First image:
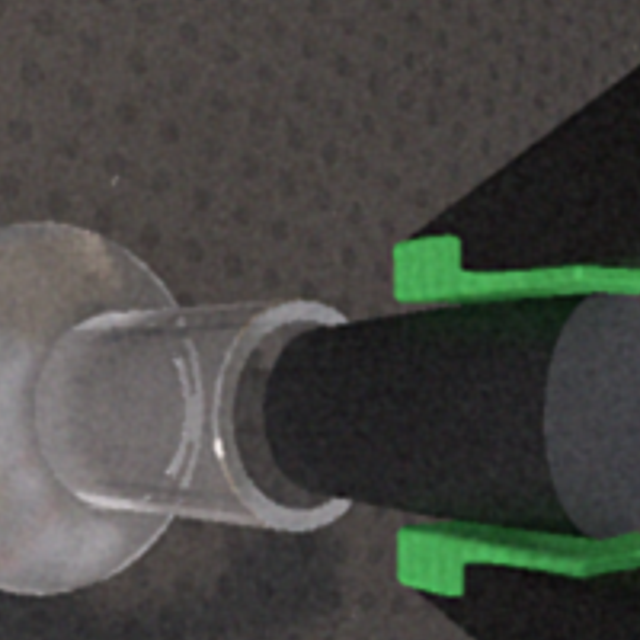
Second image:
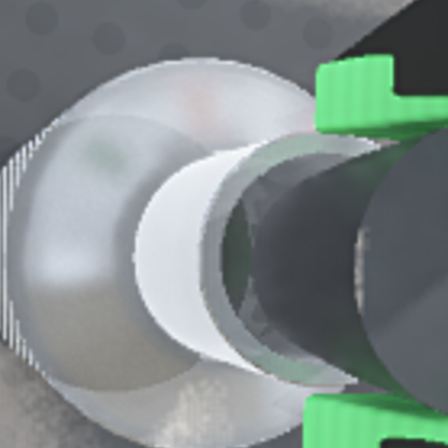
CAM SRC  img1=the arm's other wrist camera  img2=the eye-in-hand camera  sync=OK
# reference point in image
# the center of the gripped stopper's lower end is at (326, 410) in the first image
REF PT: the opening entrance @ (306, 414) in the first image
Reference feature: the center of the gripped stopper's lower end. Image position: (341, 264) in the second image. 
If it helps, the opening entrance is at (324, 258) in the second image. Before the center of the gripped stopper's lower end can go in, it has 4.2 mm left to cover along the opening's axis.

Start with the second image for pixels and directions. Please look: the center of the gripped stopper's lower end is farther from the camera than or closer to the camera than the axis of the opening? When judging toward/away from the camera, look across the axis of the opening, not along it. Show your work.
The second image: tip at (341, 264), opening at (324, 258)
The first image: tip at (326, 410), opening at (306, 414)
Let g be the gap along the axis, d the offset away from the second image's camera, and s the offset downward in the second image
s ≈ 0.6 mm
In the second image it looks 1.9 mm out along the axis: 0.3 g + 0.95 d - 0.01 s = 1.9
In the first image it looks 2.4 mm out along the axis: 0.69 g - 0.72 d - 0.04 s = 2.4
Solving: g = 4.2 mm, d = 0.7 mm
Answer: farther
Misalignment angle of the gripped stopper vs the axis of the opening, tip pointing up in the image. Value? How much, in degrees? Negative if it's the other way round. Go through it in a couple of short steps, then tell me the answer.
Tip at (341, 264)
20 mm back along its center line: (409, 267)
If it were straight, that would be at (409, 267)
The difference has a component of 0.0 px down in the image
At about 10.6 px/mm, that's 0.0 / 10.6 = 0.0 mm
Its back end leans asin(0.0 / 20) = 0° that way
Answer: 0
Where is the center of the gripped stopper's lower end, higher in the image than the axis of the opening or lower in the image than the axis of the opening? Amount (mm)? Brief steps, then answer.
Tip at (341, 264), opening at (324, 258)
Gap along the axis ≈ 4.2 mm
Pushed straight in, it lands at (329, 264)
Its miss has a component of 5.5 px down in the image
Scale that way ≈ 8.94 px/mm
Offset = 5.5 / 8.94 = 0.6 mm
Answer: lower, 0.6 mm
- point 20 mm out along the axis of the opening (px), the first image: (429, 417)
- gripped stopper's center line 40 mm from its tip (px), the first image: (613, 415)
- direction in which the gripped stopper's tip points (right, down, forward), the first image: [-0.70, 0.00, 0.72]
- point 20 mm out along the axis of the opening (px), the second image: (387, 260)
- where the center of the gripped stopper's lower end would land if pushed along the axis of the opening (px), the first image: (302, 410)
